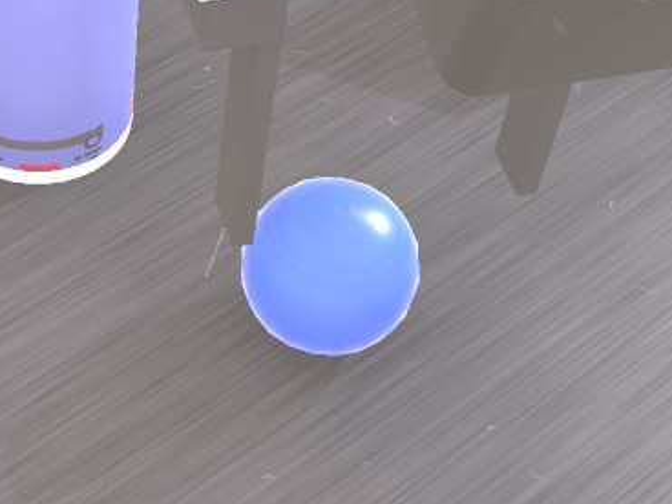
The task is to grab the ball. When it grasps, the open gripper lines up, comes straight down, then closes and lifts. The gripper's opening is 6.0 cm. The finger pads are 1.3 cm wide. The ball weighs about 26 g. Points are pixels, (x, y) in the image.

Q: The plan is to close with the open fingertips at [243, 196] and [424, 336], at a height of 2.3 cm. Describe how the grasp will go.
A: It's held firmly, and lifts cleanly.
